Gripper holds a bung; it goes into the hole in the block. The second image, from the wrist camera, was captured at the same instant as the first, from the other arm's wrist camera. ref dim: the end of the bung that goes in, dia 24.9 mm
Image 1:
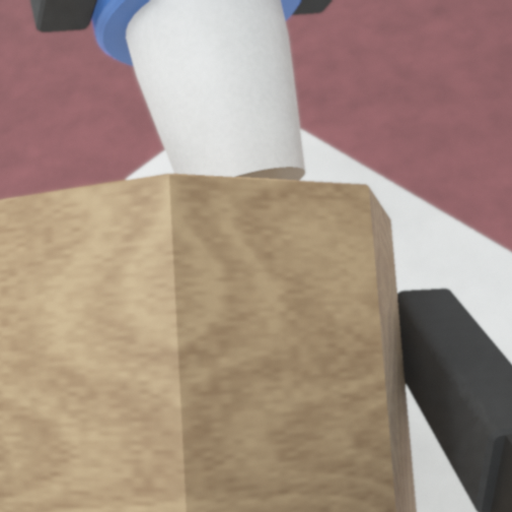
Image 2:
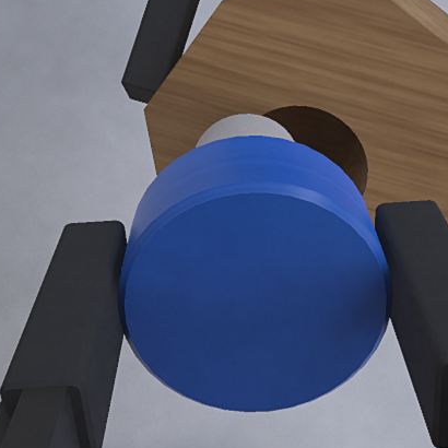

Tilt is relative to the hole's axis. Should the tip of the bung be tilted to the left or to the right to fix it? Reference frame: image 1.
The tip should be tilted to the left.
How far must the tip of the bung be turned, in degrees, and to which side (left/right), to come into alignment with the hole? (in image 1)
10 degrees, left
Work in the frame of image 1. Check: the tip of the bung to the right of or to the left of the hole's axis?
Right
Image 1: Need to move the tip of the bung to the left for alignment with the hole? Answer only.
Yes
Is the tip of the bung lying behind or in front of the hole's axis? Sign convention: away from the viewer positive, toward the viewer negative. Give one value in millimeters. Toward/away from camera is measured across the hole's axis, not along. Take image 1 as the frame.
-0.4
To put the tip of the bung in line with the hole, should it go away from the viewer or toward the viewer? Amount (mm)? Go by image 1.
0.4 mm away
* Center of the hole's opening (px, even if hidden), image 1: (186, 232)
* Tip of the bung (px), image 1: (245, 188)
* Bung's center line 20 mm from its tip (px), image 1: (215, 69)
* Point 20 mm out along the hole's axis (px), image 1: (179, 108)
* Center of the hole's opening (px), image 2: (298, 171)
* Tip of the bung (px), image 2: (245, 163)
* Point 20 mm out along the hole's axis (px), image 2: (288, 215)
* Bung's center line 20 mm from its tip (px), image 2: (249, 216)
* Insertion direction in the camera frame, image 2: [0.16, -0.35, 0.92]
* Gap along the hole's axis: 6.1 mm
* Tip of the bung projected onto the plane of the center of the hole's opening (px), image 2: (250, 152)
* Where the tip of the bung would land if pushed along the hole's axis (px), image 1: (247, 227)
